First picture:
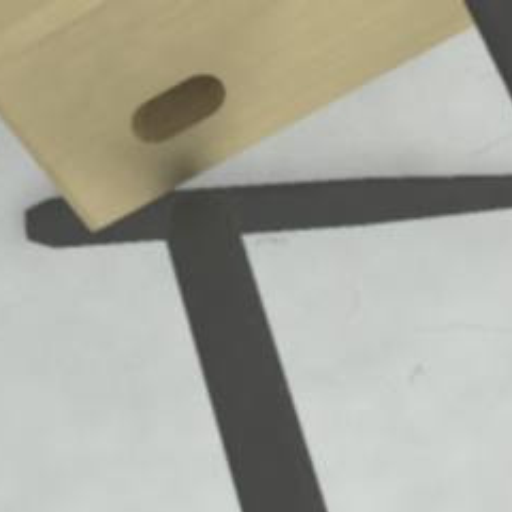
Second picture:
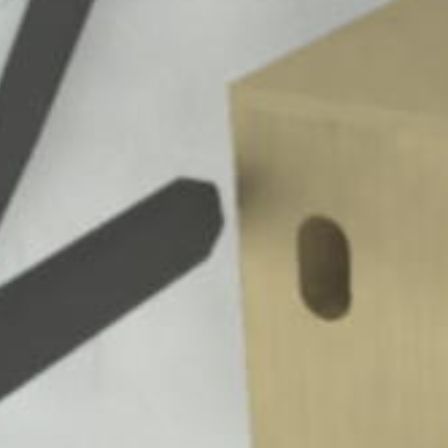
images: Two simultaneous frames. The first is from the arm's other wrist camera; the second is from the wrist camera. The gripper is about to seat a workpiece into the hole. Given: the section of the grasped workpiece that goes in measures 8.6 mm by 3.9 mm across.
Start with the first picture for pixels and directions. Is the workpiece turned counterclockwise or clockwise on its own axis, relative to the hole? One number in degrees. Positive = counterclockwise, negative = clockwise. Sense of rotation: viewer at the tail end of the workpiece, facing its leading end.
8
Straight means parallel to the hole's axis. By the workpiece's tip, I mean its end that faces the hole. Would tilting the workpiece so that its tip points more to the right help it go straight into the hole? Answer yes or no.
no
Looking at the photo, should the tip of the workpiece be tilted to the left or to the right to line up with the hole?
To the left.
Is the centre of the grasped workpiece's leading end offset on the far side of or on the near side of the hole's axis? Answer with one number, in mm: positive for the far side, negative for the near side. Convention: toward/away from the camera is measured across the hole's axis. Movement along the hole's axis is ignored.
12.9
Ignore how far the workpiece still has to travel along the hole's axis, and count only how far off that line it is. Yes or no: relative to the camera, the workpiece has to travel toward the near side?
Yes
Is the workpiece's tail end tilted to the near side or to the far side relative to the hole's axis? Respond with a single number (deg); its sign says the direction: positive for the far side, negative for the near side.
-6
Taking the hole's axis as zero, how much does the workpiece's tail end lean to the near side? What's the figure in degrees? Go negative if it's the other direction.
6
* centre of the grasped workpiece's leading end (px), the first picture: [192, 202]
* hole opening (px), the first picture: [178, 109]
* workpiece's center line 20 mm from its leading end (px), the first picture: [232, 335]
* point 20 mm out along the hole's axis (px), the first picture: [236, 260]
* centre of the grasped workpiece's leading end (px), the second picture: [211, 206]
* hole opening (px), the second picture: [323, 268]
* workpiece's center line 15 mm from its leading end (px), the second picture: [126, 261]
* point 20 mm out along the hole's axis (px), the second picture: [192, 354]
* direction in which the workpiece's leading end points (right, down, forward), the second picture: [0.57, -0.45, 0.69]
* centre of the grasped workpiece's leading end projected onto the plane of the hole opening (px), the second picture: [213, 205]
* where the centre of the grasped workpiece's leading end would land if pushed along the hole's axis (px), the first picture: [191, 200]
